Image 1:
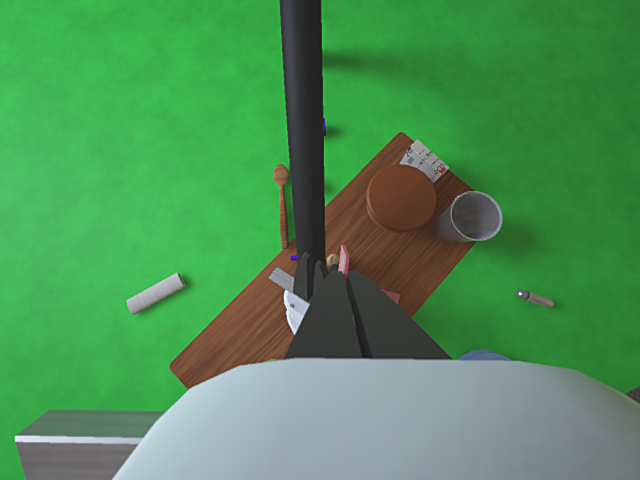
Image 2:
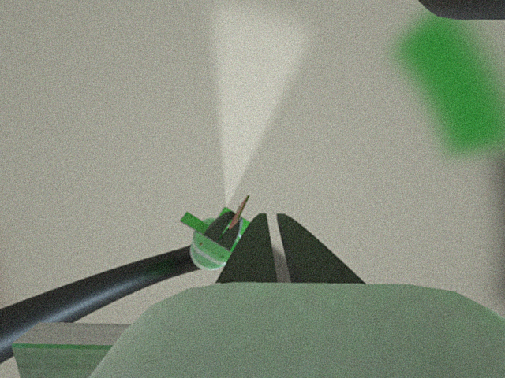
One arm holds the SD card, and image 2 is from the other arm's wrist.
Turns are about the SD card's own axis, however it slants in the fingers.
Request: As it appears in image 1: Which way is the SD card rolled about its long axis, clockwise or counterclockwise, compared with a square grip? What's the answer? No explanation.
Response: clockwise
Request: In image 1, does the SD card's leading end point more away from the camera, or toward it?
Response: away
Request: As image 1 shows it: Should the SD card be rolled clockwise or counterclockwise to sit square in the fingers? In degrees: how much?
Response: counterclockwise, 6°
